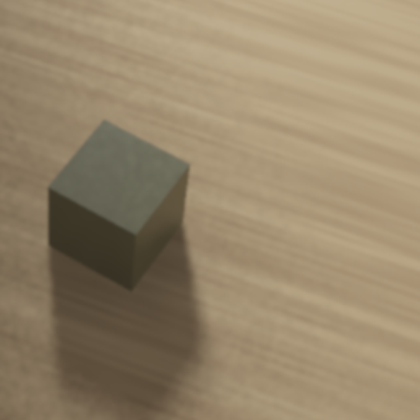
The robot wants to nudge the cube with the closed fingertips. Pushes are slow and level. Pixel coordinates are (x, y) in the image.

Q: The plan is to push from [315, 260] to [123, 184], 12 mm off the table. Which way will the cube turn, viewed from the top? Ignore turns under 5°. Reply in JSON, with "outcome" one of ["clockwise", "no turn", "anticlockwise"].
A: {"outcome": "anticlockwise"}
